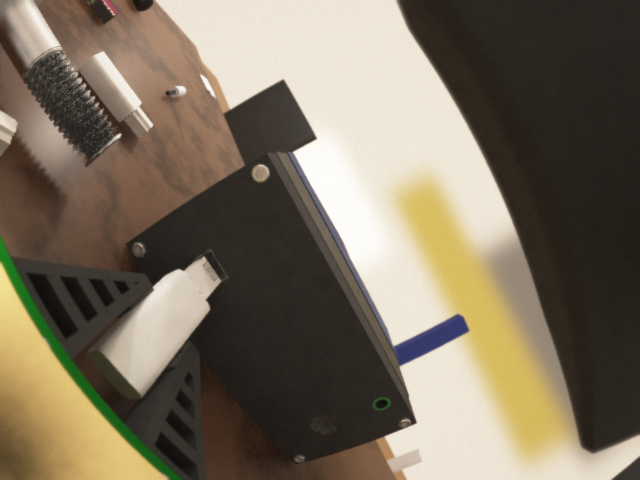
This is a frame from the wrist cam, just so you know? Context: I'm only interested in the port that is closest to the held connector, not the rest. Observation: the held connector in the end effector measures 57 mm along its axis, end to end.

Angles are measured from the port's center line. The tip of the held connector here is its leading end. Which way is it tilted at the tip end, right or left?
right
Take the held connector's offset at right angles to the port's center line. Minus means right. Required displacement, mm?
-0.7 mm
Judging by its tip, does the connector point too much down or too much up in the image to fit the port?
up
